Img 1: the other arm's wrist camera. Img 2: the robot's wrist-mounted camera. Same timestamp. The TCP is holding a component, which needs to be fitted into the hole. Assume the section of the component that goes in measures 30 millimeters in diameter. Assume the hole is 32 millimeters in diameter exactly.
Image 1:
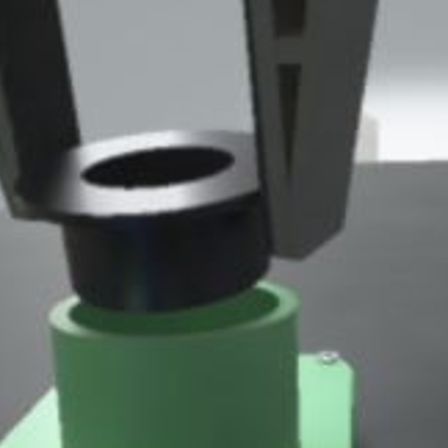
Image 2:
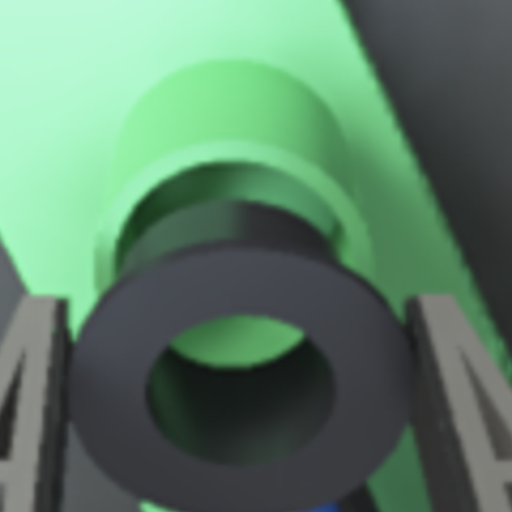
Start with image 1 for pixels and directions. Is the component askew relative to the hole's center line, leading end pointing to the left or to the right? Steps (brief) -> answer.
Leading end at (172, 269)
10 mm back along its center line: (163, 206)
If it were straight, that would be at (168, 203)
The difference has a component of 4.6 px to the left
At about 6.85 px/mm, that's 4.6 / 6.85 = 0.7 mm
Its rear end leans asin(0.7 / 10) = 4° that way, so its leading end points to the right
Final answer: Right

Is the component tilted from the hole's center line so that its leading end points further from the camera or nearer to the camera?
Further
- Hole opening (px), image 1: (175, 304)
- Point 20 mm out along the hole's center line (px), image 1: (167, 173)
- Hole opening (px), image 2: (232, 273)
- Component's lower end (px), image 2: (232, 297)
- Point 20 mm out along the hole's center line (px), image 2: (233, 361)
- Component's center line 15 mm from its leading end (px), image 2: (240, 385)
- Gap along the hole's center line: 5.6 mm
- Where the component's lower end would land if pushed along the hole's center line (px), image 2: (232, 274)
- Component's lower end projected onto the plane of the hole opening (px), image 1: (174, 305)

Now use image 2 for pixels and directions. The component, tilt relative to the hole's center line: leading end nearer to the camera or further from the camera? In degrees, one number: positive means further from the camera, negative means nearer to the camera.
-10

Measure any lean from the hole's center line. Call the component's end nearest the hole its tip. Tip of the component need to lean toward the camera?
No
